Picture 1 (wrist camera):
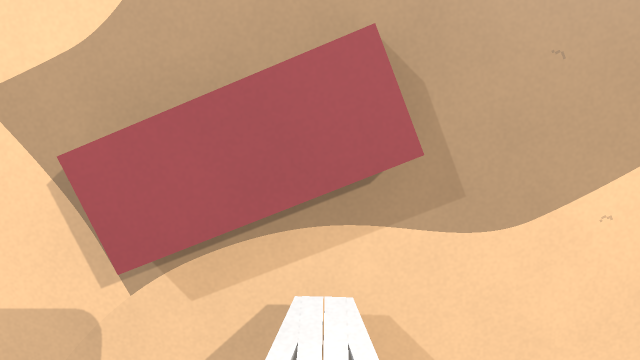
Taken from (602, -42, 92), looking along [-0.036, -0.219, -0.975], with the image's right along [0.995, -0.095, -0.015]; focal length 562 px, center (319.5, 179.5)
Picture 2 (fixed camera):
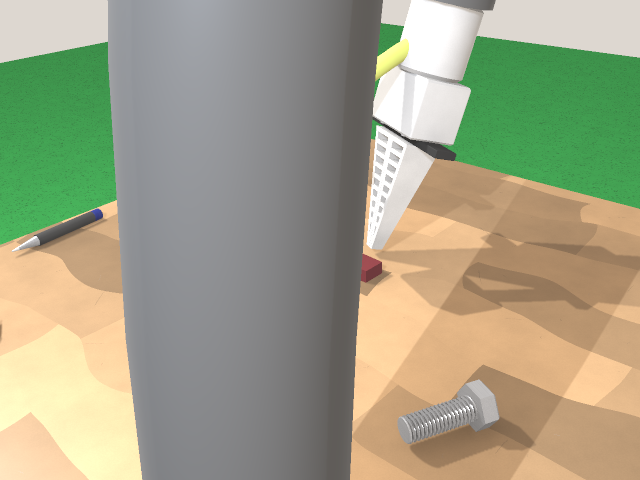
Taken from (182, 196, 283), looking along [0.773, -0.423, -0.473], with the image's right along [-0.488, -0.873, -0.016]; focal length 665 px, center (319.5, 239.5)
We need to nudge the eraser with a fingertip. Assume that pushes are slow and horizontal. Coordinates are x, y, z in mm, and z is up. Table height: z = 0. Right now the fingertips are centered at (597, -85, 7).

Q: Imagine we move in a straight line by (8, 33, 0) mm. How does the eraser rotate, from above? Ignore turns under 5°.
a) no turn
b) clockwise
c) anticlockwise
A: c
